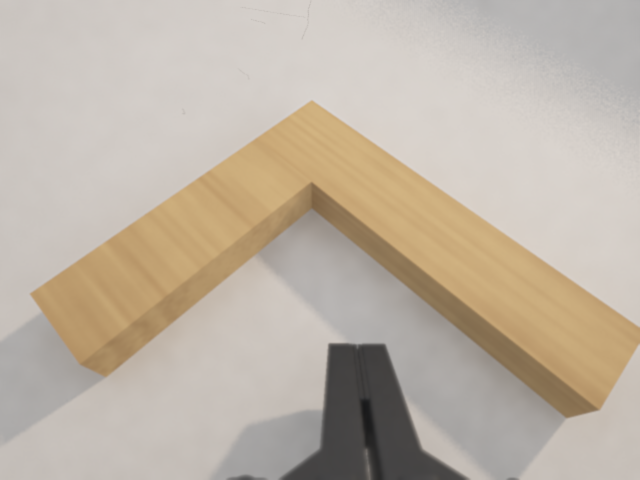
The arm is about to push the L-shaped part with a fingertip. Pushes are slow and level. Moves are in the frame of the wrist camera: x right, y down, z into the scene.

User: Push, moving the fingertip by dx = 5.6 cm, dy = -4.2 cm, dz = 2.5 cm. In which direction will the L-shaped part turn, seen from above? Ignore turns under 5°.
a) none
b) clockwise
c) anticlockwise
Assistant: c

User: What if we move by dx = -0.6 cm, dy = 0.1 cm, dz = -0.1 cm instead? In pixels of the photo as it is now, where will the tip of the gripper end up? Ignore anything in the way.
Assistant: (332, 373)
